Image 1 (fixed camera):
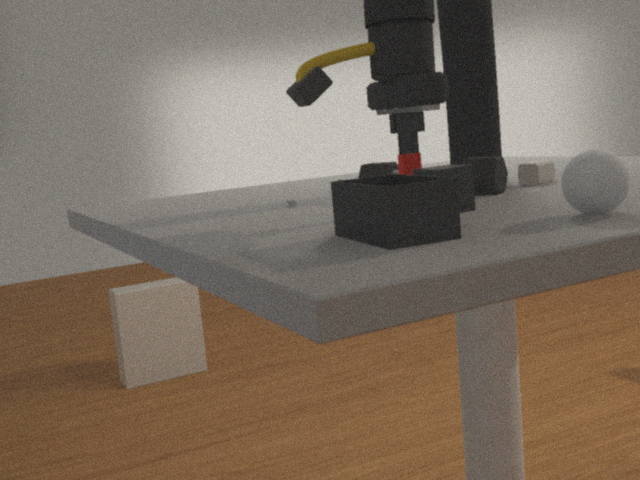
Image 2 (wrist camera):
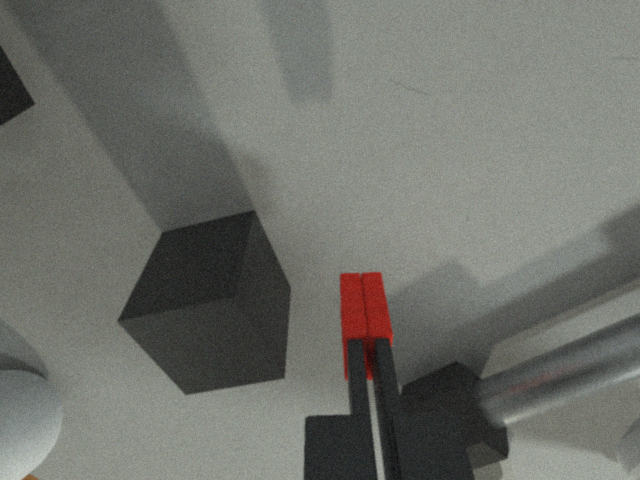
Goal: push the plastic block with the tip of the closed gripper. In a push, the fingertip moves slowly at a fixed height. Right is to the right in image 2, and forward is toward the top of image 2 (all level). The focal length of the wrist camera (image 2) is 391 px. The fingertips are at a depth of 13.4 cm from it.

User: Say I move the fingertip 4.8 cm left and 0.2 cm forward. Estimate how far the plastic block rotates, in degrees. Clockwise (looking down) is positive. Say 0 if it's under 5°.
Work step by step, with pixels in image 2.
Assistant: The push goes from (359, 295) to (219, 291).
In image 2, it goes mostly left.
The center of mass is at (220, 301). Projected to the push's height, it's at (213, 326).
The push's line passes above the center of mass.
Pushing left, above the center of mass, turns it counterclockwise.
Answer: -21
